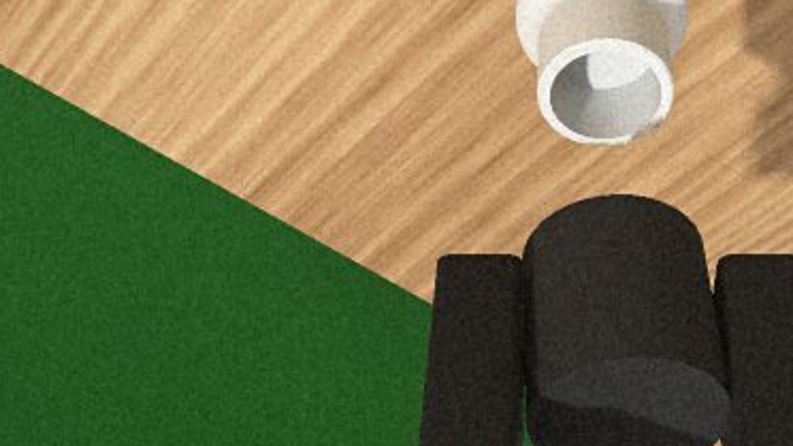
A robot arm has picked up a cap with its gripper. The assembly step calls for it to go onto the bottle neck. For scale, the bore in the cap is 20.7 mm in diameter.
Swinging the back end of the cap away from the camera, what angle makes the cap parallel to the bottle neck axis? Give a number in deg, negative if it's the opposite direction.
0

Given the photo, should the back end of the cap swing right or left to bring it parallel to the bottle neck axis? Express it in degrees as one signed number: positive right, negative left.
-2

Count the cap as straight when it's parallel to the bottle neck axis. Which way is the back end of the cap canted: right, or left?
It's canted right.

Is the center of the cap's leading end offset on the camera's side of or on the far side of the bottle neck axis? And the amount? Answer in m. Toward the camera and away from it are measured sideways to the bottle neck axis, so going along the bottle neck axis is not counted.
far side, 0.0053 m

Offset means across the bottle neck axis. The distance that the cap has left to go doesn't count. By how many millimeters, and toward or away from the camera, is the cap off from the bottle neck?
5.3 mm away from the camera.
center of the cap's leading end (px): (612, 258)
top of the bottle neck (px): (605, 96)
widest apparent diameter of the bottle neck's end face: 137 px
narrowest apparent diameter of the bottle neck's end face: 107 px
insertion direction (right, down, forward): [0.00, -0.73, 0.68]
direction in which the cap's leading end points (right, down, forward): [-0.04, -0.73, 0.68]
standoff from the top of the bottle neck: 0.0262 m
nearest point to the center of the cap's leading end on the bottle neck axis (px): (611, 229)
